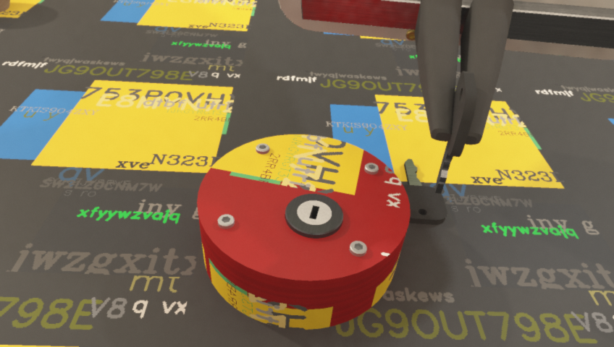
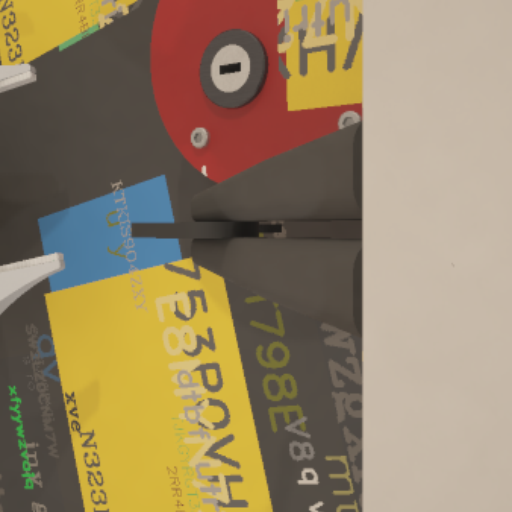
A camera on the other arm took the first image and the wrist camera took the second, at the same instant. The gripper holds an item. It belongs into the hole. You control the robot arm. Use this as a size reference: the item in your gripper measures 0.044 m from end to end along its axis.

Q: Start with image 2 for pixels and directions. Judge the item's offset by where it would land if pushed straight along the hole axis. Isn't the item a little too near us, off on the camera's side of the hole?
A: Yes
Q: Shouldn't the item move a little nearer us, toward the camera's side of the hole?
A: No
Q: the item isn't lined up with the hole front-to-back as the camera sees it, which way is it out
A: forward, toward the camera
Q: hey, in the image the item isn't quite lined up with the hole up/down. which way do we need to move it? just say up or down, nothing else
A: up
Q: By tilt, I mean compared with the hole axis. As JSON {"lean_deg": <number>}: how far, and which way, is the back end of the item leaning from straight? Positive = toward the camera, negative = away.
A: {"lean_deg": -2}
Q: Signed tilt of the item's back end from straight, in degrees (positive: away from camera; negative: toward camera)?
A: +2°
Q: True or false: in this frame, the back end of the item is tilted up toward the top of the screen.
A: True
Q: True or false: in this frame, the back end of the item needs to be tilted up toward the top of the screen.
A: False
